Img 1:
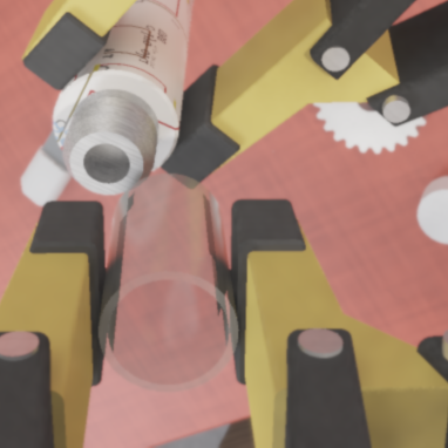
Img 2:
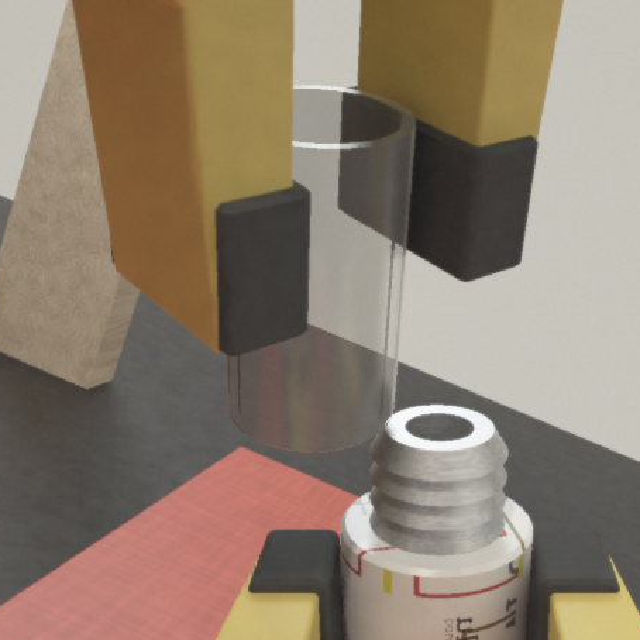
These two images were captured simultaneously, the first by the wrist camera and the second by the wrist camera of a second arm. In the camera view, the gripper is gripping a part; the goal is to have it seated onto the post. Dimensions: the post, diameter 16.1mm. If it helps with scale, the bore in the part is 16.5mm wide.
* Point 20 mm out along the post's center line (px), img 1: (89, 235)

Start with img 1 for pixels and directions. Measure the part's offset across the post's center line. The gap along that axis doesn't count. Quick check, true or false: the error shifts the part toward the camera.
False
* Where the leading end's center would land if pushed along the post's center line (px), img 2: (311, 419)
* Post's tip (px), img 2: (439, 426)

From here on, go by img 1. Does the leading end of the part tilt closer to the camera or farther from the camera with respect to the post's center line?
Farther
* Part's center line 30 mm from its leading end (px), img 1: (168, 317)
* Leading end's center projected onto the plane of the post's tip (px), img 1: (168, 217)
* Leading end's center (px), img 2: (311, 405)
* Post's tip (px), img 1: (106, 163)

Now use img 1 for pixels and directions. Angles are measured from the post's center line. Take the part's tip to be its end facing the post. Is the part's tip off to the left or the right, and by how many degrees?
The left, 2°

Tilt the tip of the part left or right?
Right
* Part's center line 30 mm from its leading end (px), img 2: (317, 152)

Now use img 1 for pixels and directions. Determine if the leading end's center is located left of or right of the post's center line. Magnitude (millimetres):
Right, 12 mm

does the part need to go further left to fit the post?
yes
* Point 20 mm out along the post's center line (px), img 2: (444, 256)
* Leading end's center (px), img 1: (167, 223)

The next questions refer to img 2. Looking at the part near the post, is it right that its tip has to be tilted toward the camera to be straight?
Yes

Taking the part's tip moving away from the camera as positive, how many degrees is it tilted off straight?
10°
